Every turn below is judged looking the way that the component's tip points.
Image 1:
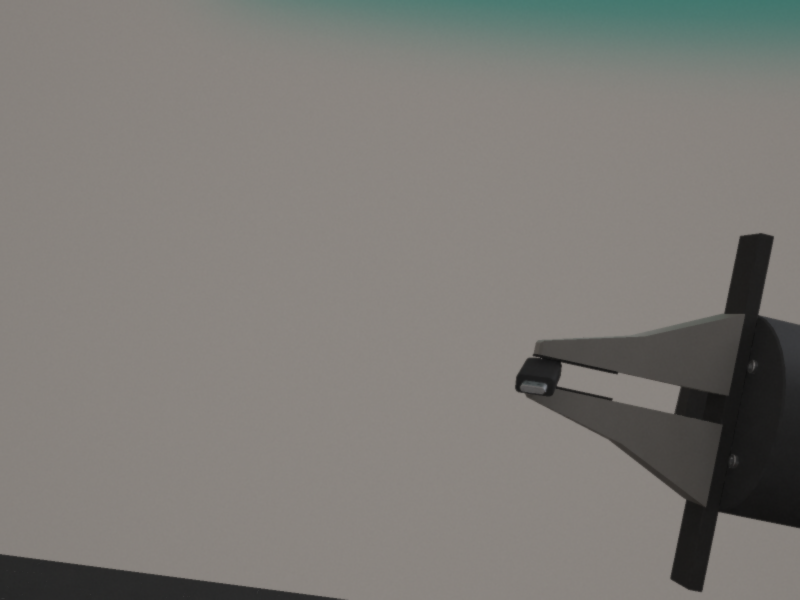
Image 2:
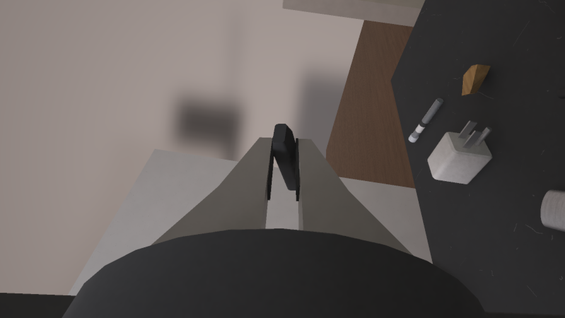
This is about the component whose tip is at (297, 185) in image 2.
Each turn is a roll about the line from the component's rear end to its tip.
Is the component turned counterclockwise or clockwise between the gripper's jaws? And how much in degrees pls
clockwise, 5°
